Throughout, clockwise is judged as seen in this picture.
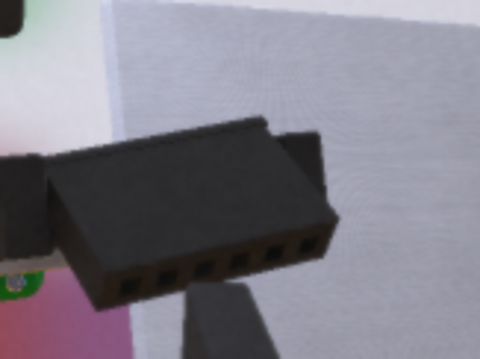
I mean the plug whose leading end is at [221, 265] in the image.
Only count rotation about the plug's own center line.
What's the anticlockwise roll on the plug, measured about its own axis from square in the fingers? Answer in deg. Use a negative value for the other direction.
4

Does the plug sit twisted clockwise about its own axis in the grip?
No
